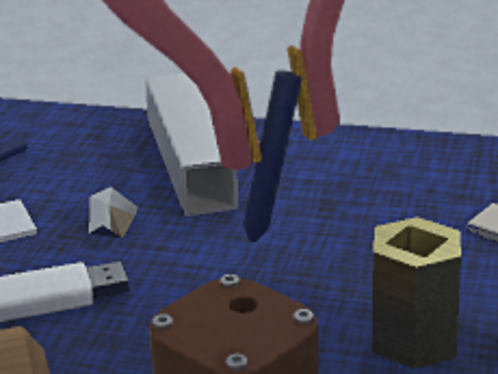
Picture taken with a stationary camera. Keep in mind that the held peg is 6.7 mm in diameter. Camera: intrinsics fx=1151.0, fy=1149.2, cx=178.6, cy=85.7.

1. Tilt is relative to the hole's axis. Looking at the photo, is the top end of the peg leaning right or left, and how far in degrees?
Right, 13°
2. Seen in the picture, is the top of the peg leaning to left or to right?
right
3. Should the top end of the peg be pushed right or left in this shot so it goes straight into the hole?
Left.
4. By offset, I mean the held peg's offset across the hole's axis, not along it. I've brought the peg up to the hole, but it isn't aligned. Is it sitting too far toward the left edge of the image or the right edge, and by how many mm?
The right edge, 3.0 mm
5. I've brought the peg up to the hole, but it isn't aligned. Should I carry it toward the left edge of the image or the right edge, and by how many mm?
The left edge, 3.0 mm
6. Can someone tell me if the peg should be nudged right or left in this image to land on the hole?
It should be nudged left.
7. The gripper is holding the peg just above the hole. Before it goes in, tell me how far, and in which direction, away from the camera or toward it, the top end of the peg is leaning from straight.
6 degrees, away from the camera
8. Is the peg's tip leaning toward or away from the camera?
It's leaning toward the camera.
